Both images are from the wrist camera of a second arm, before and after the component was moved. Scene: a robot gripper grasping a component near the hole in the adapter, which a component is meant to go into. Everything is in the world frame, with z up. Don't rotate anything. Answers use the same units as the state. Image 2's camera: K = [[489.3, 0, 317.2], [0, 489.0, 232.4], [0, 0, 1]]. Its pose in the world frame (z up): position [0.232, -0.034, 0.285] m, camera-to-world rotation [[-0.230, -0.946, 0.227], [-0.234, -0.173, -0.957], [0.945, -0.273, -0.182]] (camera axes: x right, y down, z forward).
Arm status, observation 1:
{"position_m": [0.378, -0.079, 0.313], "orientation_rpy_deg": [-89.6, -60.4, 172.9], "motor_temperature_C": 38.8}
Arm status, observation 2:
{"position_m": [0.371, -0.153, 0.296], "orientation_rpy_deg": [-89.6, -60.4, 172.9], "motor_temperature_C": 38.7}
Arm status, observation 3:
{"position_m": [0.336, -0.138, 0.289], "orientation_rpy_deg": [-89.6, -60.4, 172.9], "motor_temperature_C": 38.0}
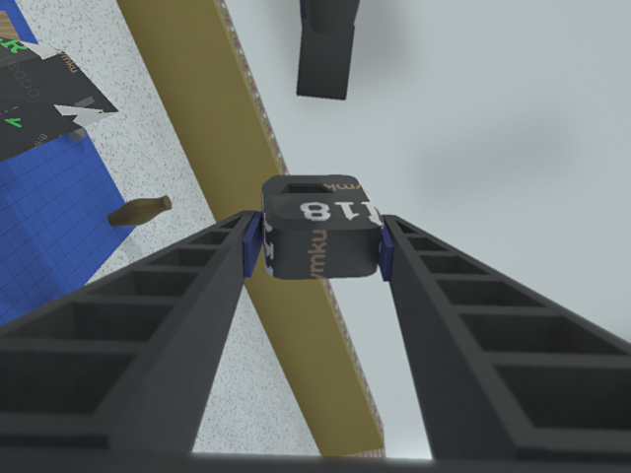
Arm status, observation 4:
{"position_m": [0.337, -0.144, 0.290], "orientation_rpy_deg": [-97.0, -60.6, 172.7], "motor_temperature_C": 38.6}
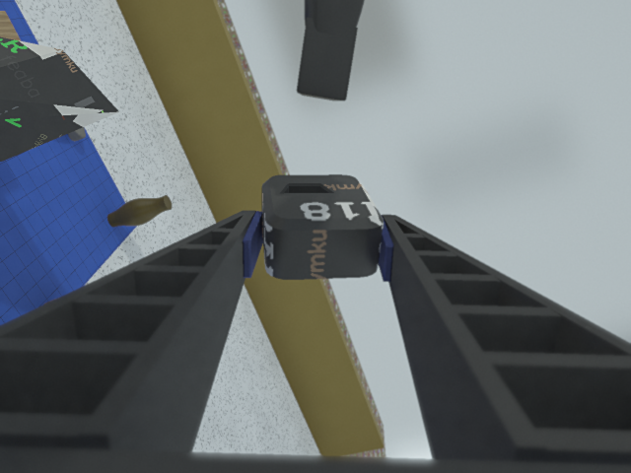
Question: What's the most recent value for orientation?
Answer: [-97.0, -60.6, 172.7]
